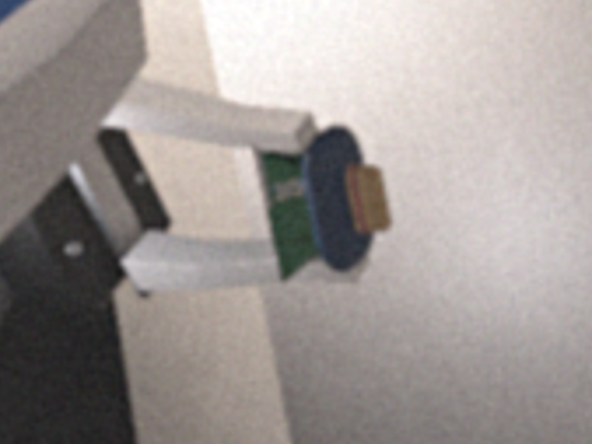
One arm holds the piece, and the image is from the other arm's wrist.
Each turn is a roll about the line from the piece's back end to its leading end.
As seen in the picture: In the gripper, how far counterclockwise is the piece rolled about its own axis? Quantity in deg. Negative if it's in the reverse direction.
-18
